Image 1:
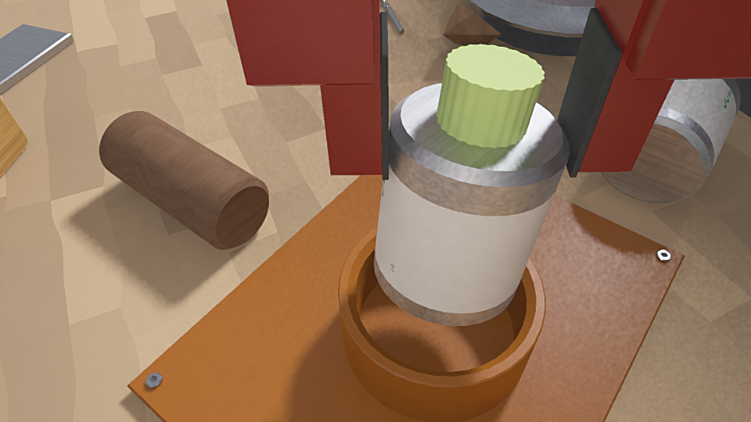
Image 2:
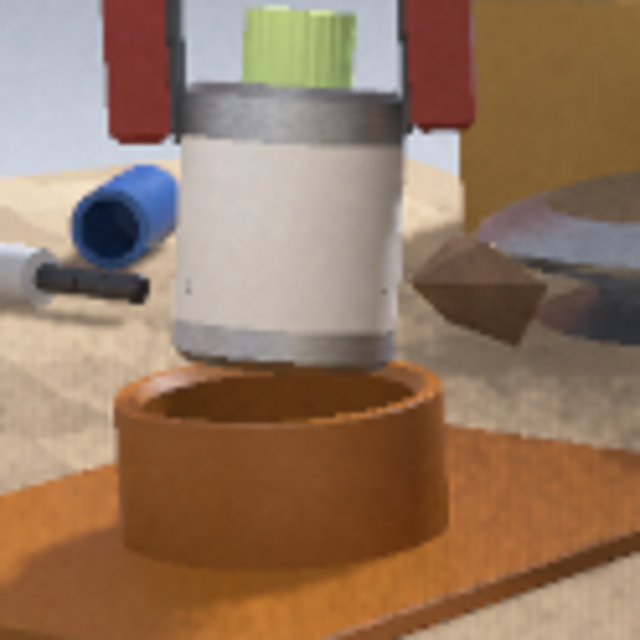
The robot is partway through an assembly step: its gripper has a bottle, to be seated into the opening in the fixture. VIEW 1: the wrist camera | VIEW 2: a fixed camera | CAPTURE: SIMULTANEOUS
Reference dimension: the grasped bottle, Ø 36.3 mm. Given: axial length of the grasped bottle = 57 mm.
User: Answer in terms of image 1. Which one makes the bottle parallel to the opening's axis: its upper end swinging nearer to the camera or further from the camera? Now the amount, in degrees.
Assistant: 7.7° nearer
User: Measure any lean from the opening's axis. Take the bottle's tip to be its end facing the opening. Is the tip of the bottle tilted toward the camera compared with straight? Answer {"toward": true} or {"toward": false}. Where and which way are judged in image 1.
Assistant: {"toward": true}
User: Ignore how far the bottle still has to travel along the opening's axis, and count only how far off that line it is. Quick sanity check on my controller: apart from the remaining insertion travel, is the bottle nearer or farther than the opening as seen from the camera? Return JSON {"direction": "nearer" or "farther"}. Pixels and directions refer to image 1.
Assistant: {"direction": "farther"}
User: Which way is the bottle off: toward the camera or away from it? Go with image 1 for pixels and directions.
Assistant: Away from the camera, 2.2 mm.
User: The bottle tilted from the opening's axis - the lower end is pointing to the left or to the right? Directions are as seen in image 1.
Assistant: left
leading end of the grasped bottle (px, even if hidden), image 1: [443, 272]
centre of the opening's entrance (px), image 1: [440, 287]
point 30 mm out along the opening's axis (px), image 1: [450, 210]
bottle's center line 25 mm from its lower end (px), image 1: [462, 198]
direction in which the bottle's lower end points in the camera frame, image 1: [-0.08, 0.74, 0.67]
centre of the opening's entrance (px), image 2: [277, 389]
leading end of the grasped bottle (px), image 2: [281, 363]
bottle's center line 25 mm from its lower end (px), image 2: [290, 208]
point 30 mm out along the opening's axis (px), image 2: [267, 205]
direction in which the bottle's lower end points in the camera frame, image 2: [-0.06, 1.00, -0.04]
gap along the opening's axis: 3.7 mm
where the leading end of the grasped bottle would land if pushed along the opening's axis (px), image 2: [282, 386]
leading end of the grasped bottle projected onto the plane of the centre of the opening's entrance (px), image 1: [442, 280]
